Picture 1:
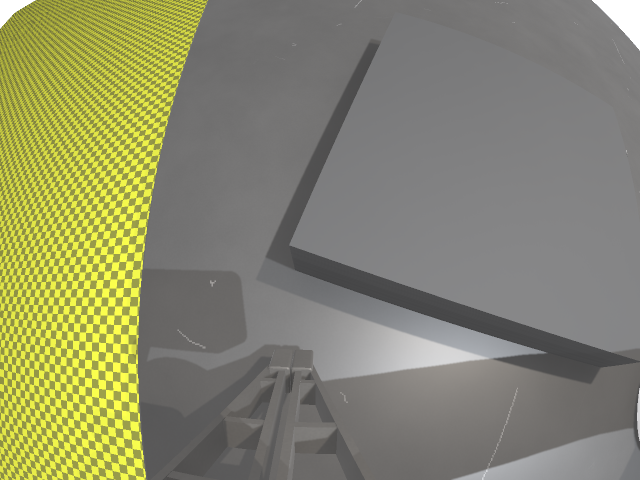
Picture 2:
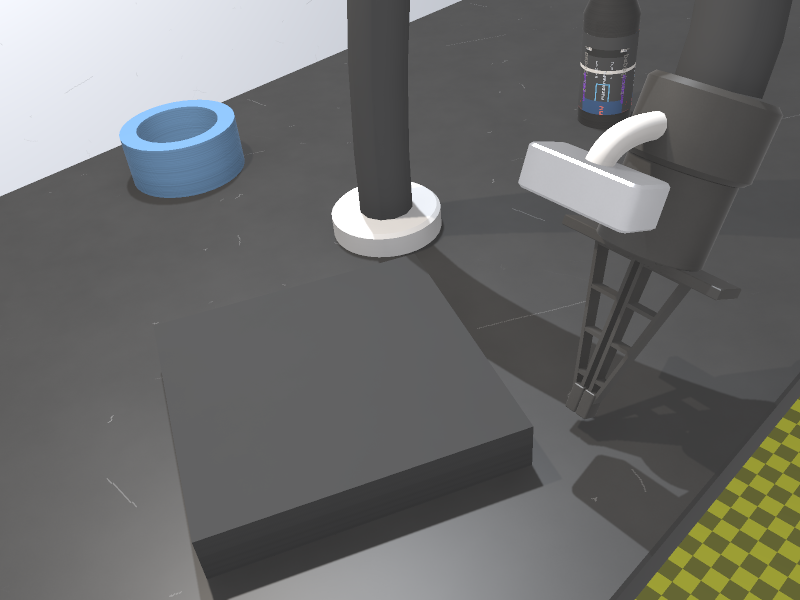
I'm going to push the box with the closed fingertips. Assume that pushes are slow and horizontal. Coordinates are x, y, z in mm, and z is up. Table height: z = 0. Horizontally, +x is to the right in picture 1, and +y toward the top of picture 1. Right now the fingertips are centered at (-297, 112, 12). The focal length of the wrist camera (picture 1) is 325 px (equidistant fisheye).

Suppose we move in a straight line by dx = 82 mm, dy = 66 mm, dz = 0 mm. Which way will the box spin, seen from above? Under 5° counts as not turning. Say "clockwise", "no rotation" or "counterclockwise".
no rotation

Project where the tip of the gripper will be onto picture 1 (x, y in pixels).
(467, 212)
